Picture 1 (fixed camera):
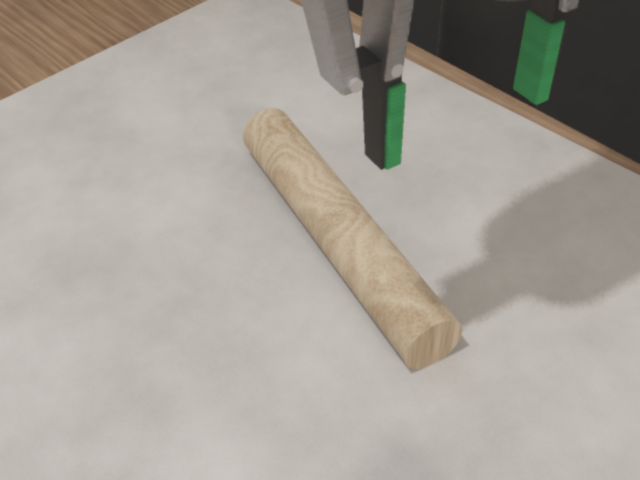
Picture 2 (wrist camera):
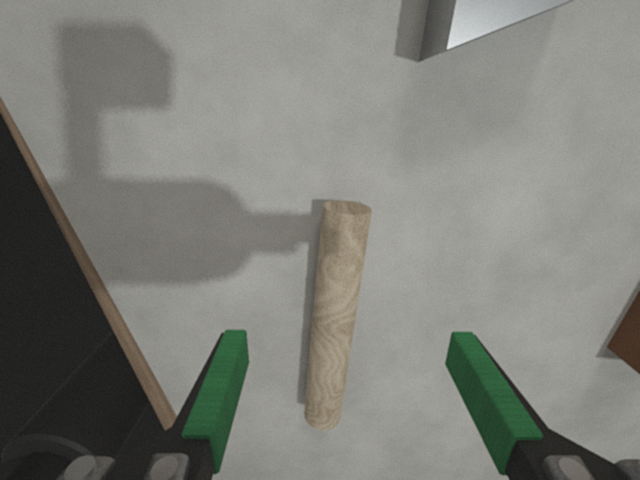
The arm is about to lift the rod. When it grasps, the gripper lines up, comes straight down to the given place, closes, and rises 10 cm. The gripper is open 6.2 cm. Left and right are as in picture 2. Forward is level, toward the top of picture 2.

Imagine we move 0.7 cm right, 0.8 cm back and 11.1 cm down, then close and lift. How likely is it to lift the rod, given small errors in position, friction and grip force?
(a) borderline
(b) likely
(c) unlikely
a

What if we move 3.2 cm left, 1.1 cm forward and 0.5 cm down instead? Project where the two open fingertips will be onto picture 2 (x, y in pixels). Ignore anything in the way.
(146, 307) and (345, 308)

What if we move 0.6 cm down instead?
(251, 334) and (440, 335)
